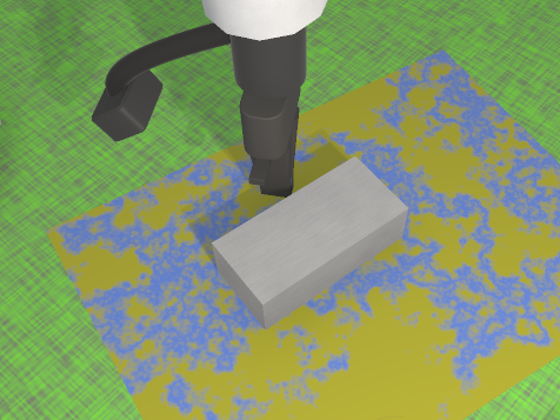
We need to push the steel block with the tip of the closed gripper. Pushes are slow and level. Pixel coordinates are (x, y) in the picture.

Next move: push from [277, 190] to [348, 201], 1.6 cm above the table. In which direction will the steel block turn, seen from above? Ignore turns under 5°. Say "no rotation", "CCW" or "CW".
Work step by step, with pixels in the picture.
In the picture, it goes mostly right.
The center of mass is at [311, 240].
The push's line passes above the center of mass.
Pushing right, above the center of mass, turns it clockwise.
Answer: CW
